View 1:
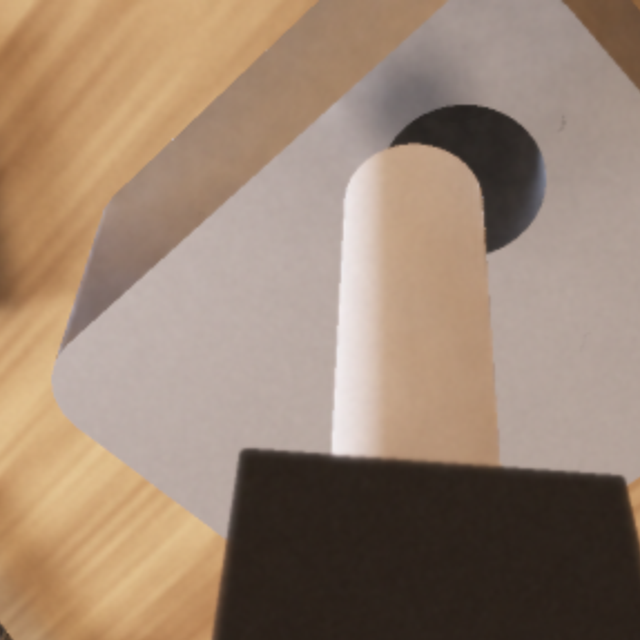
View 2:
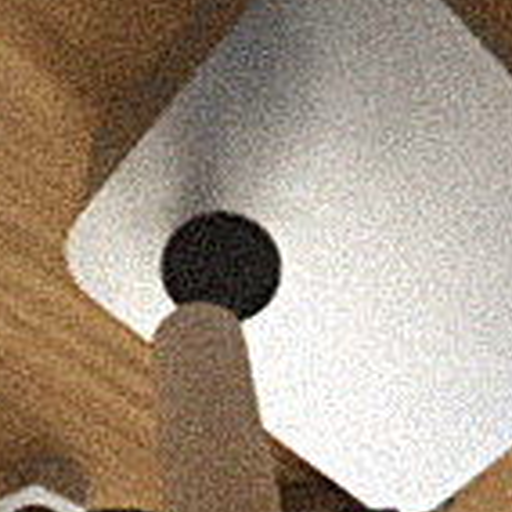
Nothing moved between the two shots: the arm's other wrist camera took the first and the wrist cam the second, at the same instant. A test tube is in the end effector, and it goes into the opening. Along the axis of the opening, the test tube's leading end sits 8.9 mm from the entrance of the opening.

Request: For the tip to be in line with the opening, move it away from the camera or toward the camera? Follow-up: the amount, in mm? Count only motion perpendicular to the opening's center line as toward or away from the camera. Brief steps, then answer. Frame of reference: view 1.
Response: View 1: tip at [413, 198], opening at [462, 183]
View 2: tip at [198, 343], opening at [221, 271]
Let g be the gap along the axis, d the offset away from view 1's camera, and s the offset to the right in view 1
s ≈ -4.3 mm
In view 1 it looks 0.9 mm out along the axis: 0.46 g + 0.89 d + 0.03 s = 0.9
In view 2 it looks 8.3 mm out along the axis: 0.44 g - 0.17 d - 0.88 s = 8.3
Solving: g = 8.9 mm, d = -3.5 mm
Answer: Away, 3.5 mm
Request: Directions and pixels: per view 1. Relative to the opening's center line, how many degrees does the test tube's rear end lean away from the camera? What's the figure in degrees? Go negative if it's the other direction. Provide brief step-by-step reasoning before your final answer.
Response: If it were straight, the test tube would be seen about 28° from end-on
It's seen about 33° from end-on
Its rear end leans 33 - 28 = 5° away from the camera, so its tip points toward the camera
Answer: 5
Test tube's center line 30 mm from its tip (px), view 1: [415, 437]
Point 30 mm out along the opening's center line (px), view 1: [475, 372]
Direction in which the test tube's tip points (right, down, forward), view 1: [-0.01, -0.71, 0.70]
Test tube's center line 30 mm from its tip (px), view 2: [217, 498]
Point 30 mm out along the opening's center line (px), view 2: [218, 407]
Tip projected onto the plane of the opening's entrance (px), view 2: [200, 307]
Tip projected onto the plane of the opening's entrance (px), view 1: [413, 151]
